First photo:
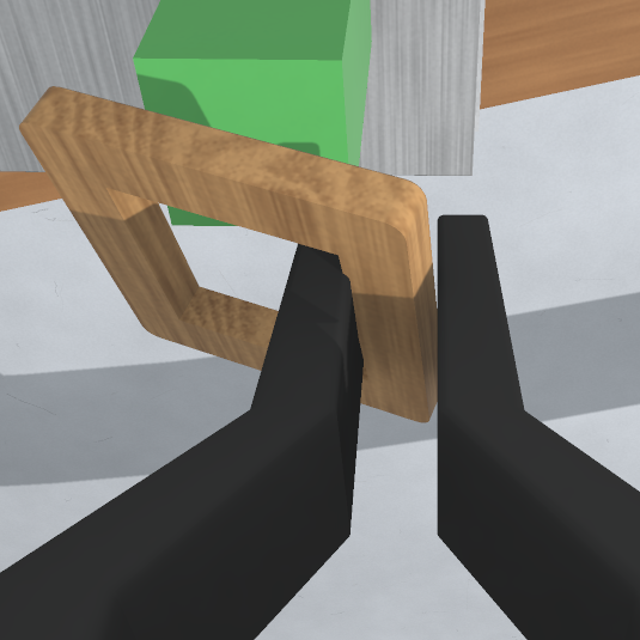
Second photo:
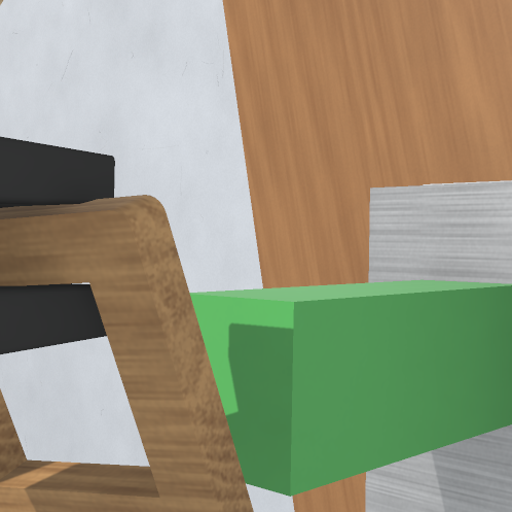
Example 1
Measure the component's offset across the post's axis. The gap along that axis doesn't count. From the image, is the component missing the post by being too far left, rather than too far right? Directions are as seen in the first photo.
No
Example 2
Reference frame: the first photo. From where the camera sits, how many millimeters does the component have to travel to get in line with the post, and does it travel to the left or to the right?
4.6 mm, to the left
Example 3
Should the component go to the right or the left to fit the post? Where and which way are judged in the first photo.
It should go to the left.
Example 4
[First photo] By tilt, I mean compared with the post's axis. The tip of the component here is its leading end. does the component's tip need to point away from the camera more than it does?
yes
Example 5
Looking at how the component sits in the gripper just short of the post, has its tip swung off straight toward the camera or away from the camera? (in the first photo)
Its tip has swung 22° toward the camera.
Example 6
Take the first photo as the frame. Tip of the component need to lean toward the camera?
No
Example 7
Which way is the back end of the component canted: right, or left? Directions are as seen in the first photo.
It's canted left.
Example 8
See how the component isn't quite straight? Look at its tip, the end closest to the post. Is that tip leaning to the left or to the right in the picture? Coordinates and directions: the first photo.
Right
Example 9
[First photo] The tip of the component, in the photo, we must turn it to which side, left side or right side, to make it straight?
left
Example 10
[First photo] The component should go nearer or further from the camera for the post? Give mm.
Further, 1.8 mm.
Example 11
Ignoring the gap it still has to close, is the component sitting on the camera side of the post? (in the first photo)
Yes
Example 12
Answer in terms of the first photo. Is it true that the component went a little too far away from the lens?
No
